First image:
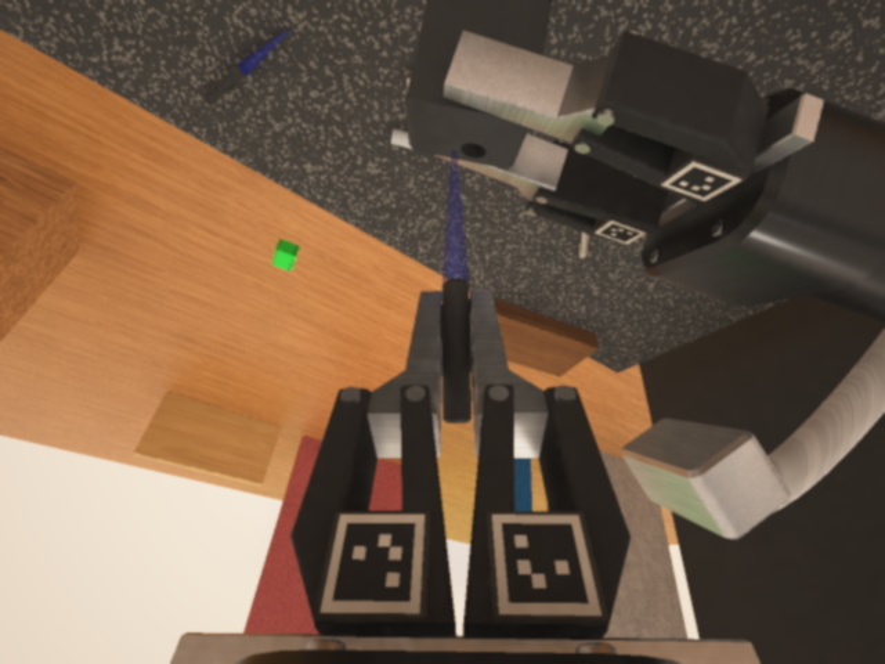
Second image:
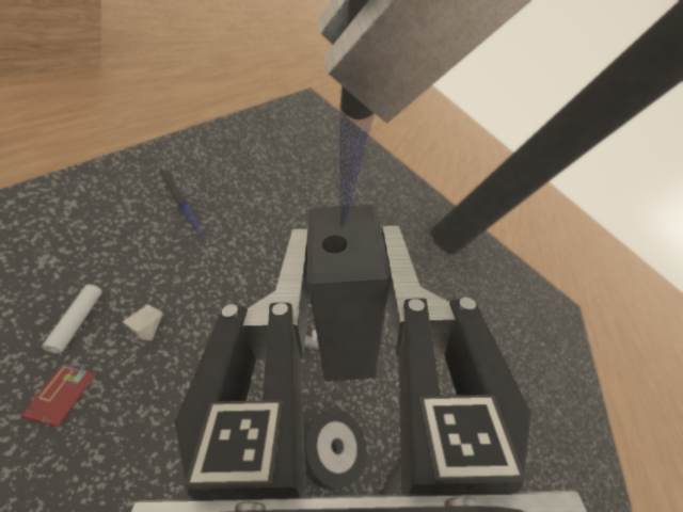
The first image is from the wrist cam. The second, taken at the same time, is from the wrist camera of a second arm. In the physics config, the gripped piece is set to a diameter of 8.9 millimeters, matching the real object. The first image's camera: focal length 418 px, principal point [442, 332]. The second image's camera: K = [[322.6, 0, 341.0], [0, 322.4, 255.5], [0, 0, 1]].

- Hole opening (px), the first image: [473, 150]
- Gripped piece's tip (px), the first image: [454, 151]
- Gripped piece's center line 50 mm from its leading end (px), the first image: [455, 290]
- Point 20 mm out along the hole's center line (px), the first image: [463, 203]
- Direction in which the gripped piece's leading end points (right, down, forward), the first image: [-0.01, -0.98, 0.18]
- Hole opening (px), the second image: [334, 244]
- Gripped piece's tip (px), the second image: [342, 224]
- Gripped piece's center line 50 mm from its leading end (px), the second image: [358, 100]
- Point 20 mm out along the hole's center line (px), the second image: [332, 200]
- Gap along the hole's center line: 4 mm
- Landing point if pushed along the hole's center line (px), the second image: [342, 231]
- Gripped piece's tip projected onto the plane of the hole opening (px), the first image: [456, 142]

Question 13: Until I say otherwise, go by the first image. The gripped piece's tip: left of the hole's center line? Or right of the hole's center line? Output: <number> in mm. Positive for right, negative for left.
-7

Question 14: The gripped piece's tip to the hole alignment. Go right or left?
Right

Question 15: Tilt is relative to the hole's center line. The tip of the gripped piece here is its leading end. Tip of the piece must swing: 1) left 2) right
2

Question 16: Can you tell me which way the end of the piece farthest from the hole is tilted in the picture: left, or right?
Right

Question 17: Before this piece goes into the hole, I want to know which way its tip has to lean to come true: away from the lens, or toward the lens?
Toward the lens

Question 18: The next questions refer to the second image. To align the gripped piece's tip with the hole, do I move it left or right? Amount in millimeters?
Left, 3 mm

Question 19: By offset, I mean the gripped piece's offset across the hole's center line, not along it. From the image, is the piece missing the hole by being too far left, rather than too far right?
No
